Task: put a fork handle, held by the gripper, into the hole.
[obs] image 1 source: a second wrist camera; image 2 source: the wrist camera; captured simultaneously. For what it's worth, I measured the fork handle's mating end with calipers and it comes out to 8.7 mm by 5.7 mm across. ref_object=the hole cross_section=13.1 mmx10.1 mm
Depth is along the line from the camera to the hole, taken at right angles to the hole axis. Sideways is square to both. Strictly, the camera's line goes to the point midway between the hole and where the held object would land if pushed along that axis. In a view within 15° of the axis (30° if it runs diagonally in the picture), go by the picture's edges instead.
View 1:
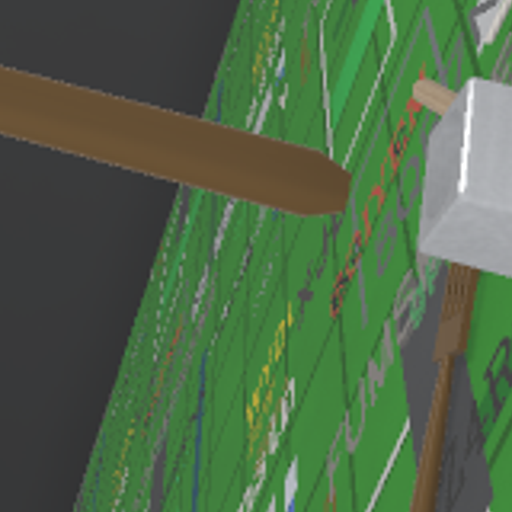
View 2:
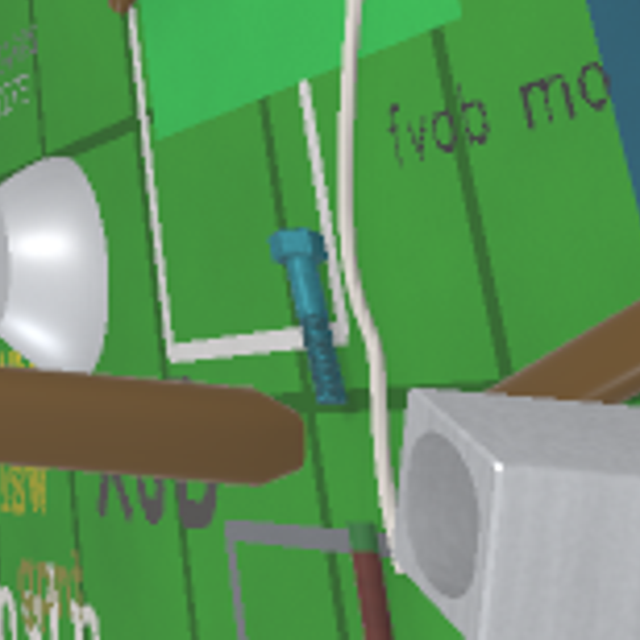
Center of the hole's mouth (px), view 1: x=443, y=164
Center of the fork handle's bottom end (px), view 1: x=345, y=192
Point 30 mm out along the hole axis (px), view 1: x=169, y=92
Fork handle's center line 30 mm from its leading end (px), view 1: x=92, y=124
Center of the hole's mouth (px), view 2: x=441, y=513
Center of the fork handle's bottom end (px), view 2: x=295, y=440
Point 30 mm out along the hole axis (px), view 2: x=96, y=484
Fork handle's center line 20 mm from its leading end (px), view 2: x=82, y=421
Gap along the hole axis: 7.2 mm
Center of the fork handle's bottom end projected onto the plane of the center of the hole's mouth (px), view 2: x=372, y=446
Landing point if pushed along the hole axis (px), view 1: x=409, y=210
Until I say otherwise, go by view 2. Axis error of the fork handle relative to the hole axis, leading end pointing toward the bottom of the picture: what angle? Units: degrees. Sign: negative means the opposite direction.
0.0
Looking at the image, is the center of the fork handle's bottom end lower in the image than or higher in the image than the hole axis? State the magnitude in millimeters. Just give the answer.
Higher, 4.9 mm
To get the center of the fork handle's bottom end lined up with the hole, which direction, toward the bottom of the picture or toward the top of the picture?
Down
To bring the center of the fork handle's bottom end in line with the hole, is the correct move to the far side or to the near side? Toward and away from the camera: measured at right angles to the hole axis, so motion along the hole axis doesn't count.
Near side
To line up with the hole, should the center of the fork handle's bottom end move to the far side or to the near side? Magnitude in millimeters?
Near side, 9.5 mm
